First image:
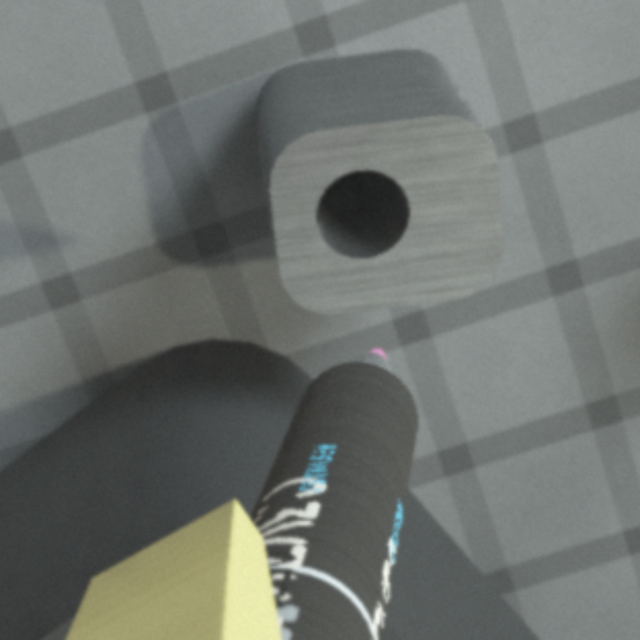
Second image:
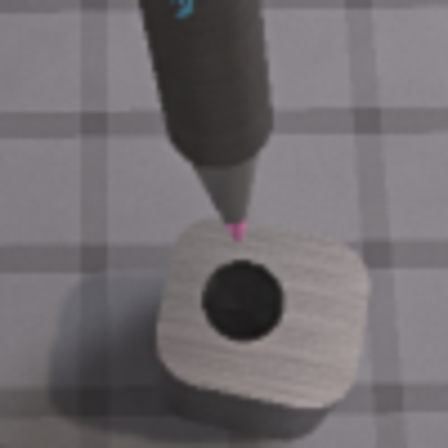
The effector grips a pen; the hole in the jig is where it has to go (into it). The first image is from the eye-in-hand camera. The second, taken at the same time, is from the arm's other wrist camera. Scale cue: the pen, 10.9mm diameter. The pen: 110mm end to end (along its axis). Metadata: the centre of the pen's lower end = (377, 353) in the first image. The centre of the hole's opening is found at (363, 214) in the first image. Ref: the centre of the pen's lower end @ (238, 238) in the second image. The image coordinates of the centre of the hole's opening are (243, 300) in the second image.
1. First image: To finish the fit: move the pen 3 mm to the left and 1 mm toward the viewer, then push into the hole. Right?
Not yet. That move goes the wrong way. Swing the pen's tail end 8° to the right and 13° away from the viewer, pivoting on its leading end. Shift the pen 3 mm to the right and 1 mm toward the viewer. Then slide it straight in.
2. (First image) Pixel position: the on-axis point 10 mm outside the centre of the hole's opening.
(372, 242)
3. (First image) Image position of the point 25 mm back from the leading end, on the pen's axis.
(358, 419)
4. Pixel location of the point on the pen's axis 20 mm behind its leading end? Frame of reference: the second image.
(224, 149)
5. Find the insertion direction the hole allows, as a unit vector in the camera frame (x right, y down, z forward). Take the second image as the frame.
[0.00, 0.37, 0.93]
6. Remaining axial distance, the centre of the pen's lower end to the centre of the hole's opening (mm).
38 mm
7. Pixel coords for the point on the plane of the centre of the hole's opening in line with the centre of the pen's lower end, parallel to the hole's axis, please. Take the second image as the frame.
(221, 308)
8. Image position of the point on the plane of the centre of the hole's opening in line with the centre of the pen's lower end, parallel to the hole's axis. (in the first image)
(341, 230)
